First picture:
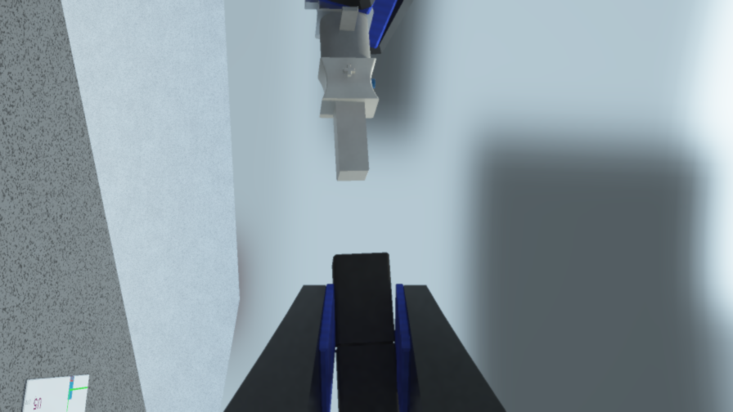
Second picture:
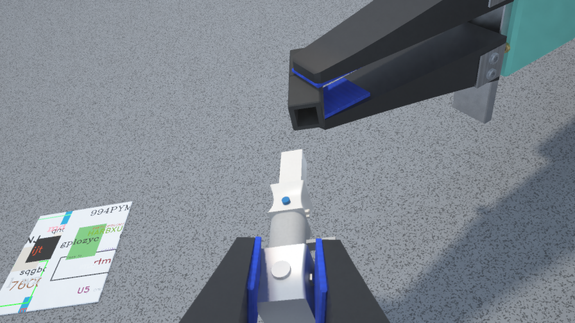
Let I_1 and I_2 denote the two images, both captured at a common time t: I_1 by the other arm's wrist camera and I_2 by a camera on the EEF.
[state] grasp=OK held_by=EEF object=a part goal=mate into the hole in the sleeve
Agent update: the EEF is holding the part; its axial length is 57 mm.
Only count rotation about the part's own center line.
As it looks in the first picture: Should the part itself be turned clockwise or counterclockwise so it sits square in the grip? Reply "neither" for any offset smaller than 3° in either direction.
counterclockwise

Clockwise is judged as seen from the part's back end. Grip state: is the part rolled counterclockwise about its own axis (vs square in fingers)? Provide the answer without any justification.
yes

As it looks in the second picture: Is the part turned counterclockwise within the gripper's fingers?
yes
